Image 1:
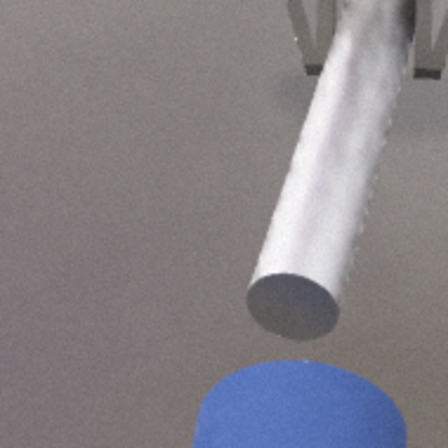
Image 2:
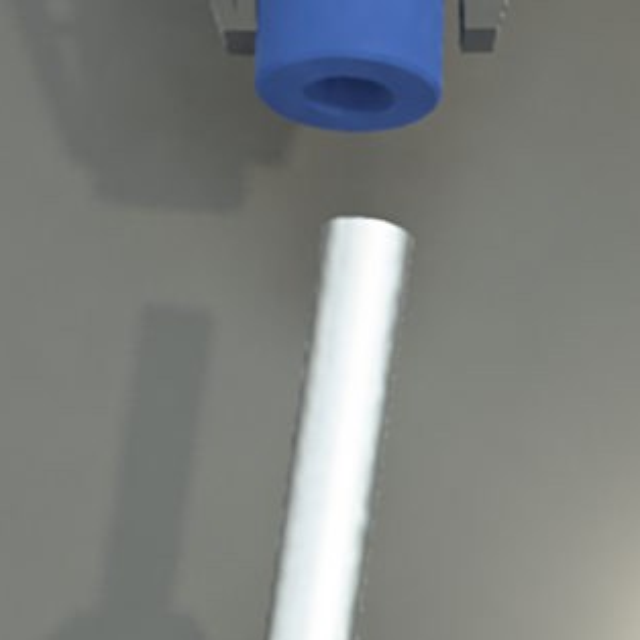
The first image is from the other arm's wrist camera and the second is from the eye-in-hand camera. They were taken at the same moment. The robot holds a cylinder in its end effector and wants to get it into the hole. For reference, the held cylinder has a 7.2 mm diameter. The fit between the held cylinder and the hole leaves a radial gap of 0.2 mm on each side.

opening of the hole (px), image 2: (348, 97)
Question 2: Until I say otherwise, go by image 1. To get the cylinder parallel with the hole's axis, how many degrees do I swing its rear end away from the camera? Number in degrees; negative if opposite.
1
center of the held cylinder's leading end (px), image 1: (292, 307)
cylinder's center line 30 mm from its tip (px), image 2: (314, 608)
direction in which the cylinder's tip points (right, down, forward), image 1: [-0.17, 0.72, -0.67]
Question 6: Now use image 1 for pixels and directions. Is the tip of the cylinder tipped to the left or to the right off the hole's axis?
left
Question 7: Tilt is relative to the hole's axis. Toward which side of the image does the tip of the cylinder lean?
Left
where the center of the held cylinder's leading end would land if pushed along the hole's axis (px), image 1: (276, 418)
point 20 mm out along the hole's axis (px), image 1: (326, 243)
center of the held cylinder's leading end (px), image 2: (368, 234)
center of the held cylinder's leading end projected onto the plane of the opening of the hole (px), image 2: (371, 93)
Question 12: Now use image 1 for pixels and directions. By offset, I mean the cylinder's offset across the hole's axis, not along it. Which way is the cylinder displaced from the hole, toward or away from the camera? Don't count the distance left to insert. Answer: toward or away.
toward
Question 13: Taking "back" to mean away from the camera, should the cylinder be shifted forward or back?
back
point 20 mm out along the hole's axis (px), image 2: (341, 343)
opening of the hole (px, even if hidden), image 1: (303, 428)
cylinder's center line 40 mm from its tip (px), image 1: (379, 20)
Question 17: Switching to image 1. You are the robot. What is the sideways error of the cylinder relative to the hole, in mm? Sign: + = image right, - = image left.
-2 mm
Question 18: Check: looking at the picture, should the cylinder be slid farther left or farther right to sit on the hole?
Farther right
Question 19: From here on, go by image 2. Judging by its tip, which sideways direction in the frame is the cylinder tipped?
Right
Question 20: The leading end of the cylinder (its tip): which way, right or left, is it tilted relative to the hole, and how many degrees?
Right, 6°
